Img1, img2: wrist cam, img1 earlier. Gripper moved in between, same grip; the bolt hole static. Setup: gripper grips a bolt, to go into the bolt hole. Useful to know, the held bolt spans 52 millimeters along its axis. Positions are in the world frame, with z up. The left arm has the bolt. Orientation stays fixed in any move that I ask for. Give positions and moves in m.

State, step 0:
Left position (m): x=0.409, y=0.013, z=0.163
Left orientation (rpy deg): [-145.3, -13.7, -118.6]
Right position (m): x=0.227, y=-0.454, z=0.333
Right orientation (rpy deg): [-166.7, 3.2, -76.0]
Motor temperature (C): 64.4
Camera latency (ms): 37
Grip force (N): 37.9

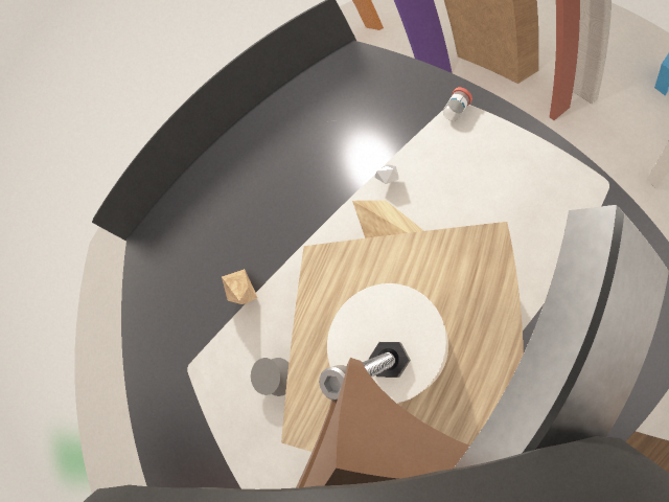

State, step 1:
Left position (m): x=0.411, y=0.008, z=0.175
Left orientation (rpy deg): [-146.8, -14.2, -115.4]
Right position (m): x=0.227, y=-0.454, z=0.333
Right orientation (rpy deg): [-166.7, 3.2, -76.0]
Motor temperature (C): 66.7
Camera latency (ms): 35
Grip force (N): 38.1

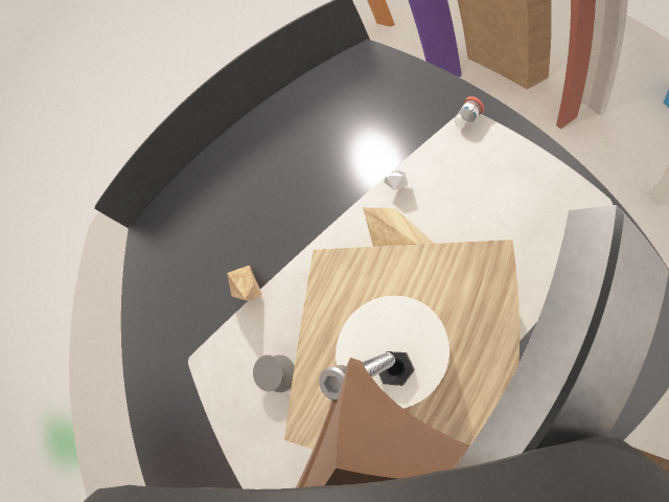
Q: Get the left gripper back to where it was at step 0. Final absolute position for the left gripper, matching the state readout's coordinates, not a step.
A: x=0.409, y=0.013, z=0.163

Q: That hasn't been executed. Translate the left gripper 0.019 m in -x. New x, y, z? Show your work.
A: Now at x=0.411, y=0.008, z=0.175
Move by x=-0.019, y=0.000, z=0.000
x: 0.411 - 0.019 = 0.392
y: 0.008 + 0.000 = 0.008
z: 0.175 + 0.000 = 0.175
So: x=0.392, y=0.008, z=0.175

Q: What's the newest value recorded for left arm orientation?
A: [-146.8, -14.2, -115.4]
